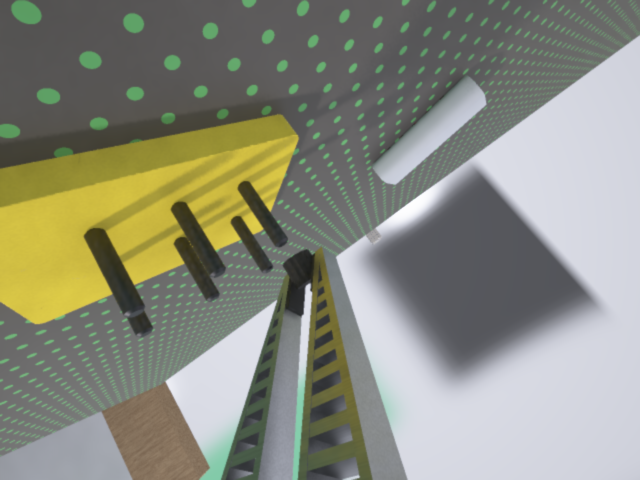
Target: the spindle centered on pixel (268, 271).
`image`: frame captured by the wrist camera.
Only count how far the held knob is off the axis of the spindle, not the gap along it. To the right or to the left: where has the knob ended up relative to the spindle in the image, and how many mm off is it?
To the right, 14.0 mm
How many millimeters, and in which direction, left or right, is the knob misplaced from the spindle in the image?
14.0 mm, right
